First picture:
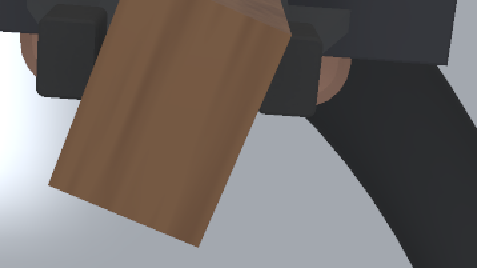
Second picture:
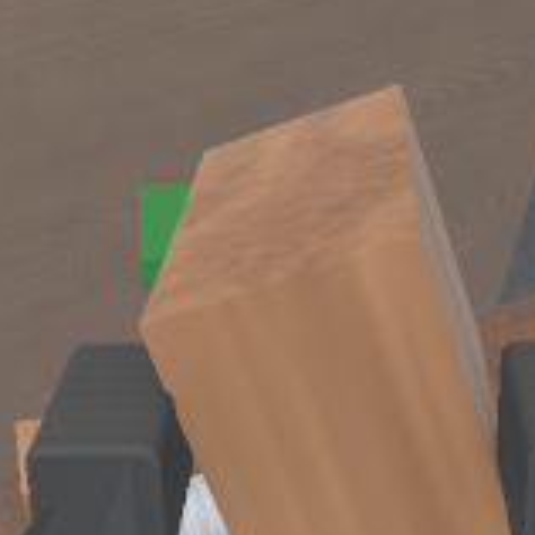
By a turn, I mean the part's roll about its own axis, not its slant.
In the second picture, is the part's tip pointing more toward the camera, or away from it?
Away
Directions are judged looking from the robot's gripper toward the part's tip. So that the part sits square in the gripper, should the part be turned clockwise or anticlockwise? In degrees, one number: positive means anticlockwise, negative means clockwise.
-18
